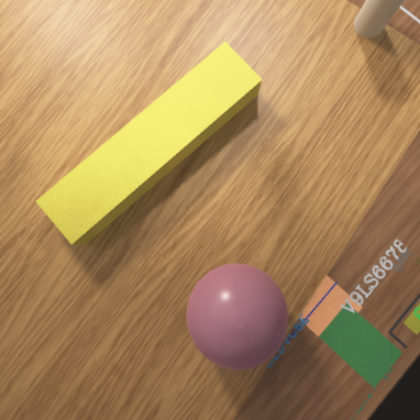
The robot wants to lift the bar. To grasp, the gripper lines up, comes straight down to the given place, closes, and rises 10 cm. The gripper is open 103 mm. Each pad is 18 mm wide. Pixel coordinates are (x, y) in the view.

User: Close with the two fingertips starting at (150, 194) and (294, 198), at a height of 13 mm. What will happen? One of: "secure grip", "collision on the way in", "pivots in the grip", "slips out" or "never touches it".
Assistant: collision on the way in
